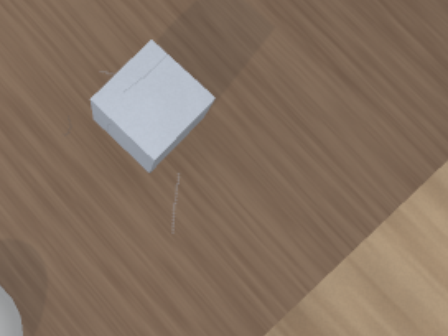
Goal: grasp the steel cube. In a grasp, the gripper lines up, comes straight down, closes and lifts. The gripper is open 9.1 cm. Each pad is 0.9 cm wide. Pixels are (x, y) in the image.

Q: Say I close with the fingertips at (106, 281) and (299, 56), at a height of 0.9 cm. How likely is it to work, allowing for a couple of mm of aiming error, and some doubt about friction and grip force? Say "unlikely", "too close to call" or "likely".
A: unlikely
